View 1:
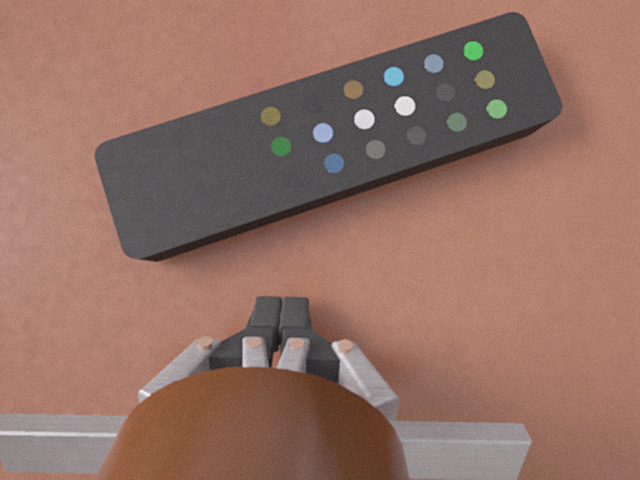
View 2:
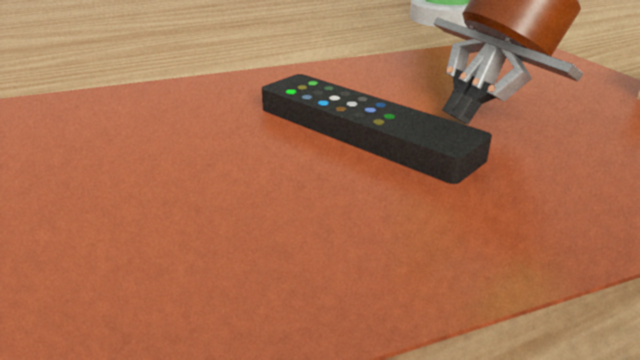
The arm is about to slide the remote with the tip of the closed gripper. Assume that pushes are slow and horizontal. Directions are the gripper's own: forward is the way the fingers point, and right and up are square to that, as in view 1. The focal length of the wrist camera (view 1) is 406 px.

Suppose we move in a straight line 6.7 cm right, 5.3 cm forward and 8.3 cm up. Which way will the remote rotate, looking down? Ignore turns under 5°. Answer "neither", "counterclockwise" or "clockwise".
counterclockwise

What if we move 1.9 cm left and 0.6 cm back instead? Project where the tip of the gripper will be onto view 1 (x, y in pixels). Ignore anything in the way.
[228, 317]
